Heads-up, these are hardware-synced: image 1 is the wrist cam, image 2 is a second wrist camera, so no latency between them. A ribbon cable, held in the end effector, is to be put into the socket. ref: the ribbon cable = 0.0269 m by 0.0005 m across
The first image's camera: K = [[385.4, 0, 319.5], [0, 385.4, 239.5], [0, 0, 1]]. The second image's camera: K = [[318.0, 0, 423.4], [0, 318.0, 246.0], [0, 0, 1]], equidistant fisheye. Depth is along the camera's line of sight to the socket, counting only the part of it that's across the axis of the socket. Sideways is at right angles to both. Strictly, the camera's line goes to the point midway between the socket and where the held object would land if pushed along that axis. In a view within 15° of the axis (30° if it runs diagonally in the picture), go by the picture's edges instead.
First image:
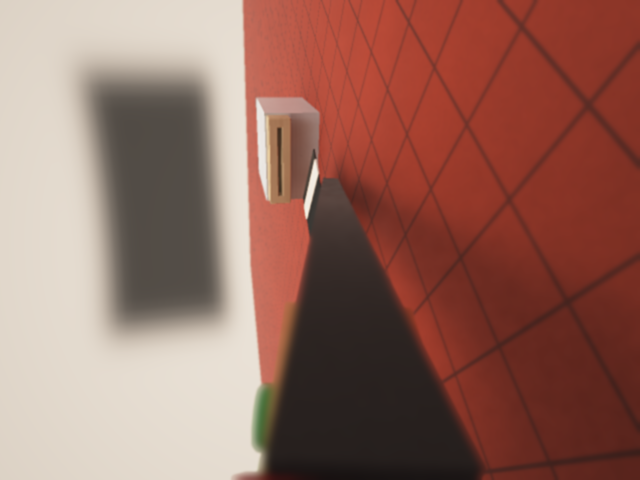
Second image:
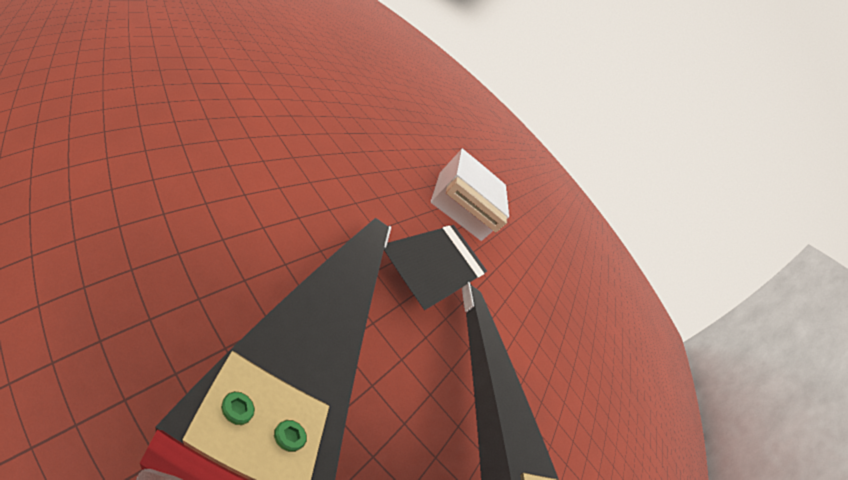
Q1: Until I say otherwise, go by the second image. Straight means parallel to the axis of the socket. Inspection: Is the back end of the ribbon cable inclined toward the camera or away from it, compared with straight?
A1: The back end is inclined 23° toward the camera.
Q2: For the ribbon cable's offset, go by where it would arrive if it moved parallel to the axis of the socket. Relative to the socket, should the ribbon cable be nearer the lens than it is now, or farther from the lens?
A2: Nearer
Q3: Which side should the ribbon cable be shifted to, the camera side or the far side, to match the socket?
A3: The camera side, 7.1 mm.
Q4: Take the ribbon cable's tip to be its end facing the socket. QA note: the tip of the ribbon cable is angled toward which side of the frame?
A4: Right
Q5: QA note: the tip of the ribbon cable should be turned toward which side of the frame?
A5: Left
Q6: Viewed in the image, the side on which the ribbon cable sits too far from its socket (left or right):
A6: Left
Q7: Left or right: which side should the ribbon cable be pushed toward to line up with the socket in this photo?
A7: right
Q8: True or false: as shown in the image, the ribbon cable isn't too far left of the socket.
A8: False
